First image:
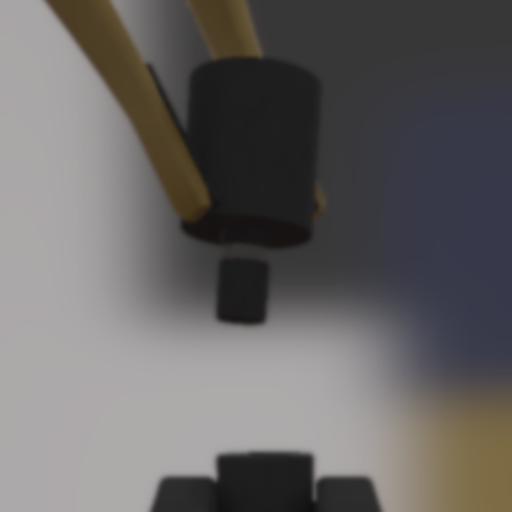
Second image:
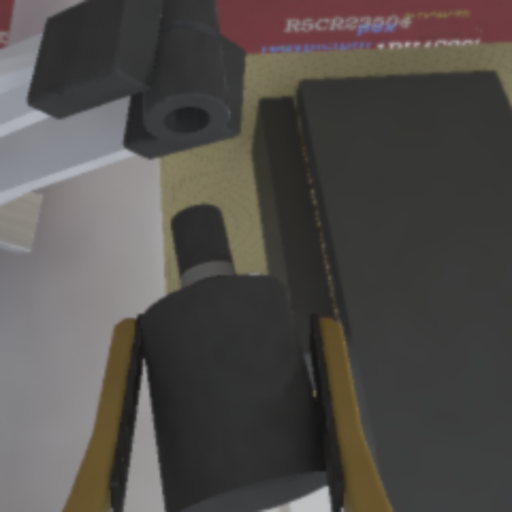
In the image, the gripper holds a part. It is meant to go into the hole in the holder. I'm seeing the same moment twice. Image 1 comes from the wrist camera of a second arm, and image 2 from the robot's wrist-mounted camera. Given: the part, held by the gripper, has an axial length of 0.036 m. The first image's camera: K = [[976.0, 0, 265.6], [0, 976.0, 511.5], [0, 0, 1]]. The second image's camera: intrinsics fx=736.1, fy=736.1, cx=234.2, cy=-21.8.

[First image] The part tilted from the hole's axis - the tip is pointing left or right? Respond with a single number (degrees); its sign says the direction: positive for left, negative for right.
+5
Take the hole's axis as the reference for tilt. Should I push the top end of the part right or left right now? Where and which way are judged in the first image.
Left
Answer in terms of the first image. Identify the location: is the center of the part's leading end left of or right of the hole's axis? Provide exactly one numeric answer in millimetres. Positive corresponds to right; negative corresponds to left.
-3.5
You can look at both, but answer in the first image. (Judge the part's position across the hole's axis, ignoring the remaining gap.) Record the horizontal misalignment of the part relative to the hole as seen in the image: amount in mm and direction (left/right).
3.5 mm left
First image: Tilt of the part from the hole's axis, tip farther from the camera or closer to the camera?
closer
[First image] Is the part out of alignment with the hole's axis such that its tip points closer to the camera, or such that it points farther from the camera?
closer
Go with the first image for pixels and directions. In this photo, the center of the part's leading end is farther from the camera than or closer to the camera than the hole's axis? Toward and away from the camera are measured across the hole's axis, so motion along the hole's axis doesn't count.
farther
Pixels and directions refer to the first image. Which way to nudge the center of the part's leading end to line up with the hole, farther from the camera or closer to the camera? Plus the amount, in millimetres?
3.5 mm closer
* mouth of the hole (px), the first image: (265, 453)
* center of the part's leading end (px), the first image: (240, 321)
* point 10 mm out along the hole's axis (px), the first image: (264, 388)
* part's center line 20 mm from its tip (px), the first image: (249, 191)
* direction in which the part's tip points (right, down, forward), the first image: [-0.07, 1.00, 0.03]
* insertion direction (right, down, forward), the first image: [0.01, 0.99, 0.11]
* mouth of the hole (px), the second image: (187, 120)
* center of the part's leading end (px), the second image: (195, 216)
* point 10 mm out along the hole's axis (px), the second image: (190, 171)
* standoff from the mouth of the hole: 20.5 mm
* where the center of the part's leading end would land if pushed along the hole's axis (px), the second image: (187, 104)
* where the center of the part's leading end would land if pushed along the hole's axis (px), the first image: (242, 452)
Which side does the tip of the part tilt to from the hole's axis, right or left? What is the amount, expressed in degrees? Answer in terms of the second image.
7° left
